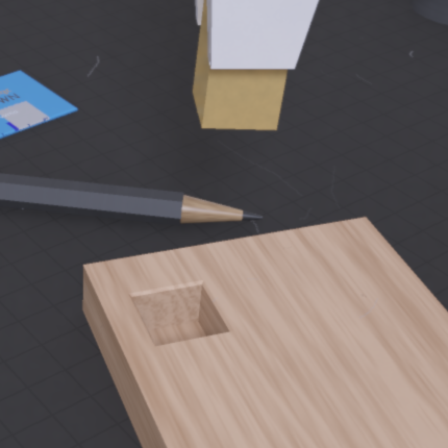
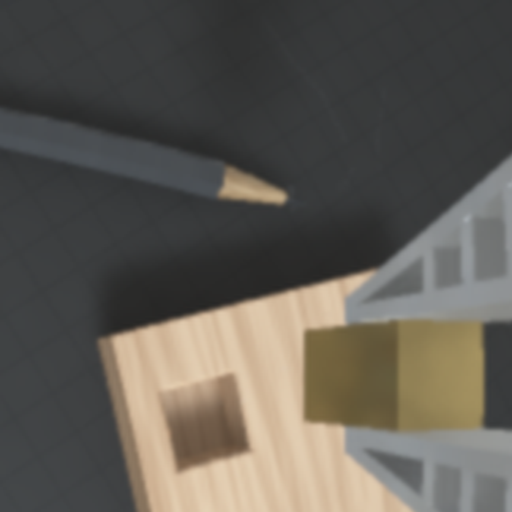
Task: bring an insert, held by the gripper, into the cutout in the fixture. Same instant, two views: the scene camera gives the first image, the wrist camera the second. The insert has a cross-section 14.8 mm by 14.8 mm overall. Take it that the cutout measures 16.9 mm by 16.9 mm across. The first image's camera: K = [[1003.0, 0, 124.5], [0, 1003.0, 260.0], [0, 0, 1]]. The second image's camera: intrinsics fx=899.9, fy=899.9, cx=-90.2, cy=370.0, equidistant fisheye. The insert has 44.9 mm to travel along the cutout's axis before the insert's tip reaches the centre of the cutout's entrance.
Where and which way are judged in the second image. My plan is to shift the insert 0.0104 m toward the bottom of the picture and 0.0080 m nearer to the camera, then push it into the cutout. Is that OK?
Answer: No. Swing the insert's rear end 2 deg nearer to the camera, pivoting on its tip. Twist it 14 deg anticlockwise, as seen from its rear end. Then make that move, and push it straight in.
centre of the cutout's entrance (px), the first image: (180, 311)
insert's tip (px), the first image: (233, 110)
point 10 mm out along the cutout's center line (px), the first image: (183, 276)
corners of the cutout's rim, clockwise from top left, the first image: (132, 294), (202, 282), (230, 329), (156, 343)
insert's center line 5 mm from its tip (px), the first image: (236, 88)
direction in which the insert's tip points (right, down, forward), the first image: [-0.07, 0.80, 0.60]
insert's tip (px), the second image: (342, 375)
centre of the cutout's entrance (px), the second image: (207, 420)
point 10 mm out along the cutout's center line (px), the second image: (223, 423)
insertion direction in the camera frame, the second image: [0.00, 0.00, 1.00]
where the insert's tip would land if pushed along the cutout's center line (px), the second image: (246, 374)
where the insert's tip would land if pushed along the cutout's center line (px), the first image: (214, 283)
